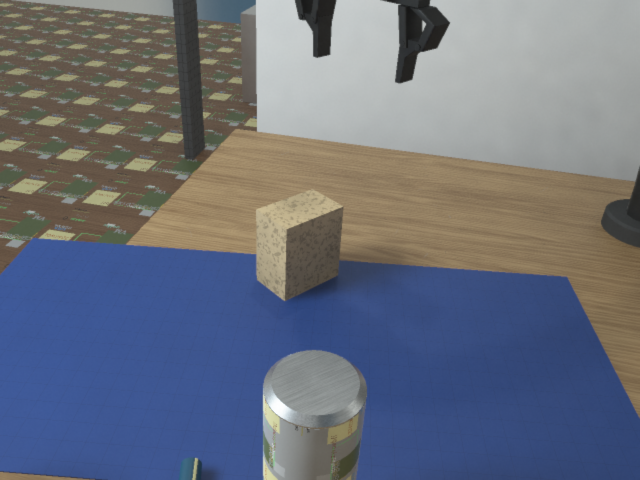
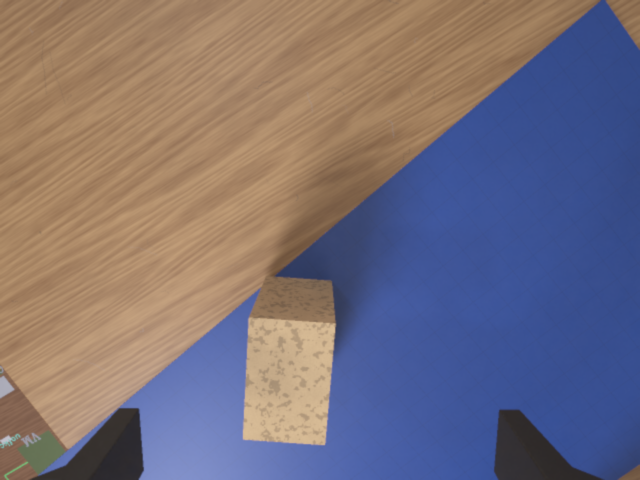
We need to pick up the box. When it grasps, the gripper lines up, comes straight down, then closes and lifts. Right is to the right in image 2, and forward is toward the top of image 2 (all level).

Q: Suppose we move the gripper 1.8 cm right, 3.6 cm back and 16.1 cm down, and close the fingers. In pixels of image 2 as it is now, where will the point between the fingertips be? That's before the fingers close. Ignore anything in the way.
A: [350, 332]

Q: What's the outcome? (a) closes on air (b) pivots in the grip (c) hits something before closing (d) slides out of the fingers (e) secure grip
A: c

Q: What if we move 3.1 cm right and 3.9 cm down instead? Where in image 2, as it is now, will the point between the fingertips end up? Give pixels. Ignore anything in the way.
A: [413, 369]

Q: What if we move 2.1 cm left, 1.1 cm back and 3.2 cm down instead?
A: [252, 411]
